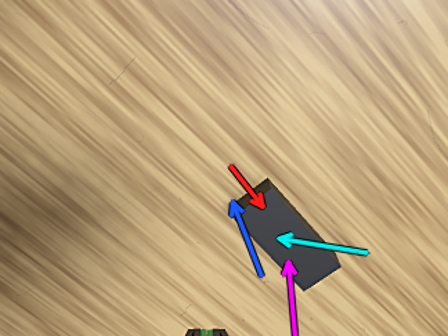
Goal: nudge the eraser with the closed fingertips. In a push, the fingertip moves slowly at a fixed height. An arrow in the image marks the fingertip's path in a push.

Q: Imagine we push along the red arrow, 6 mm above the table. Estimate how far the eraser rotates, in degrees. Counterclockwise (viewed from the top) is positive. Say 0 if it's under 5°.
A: 0
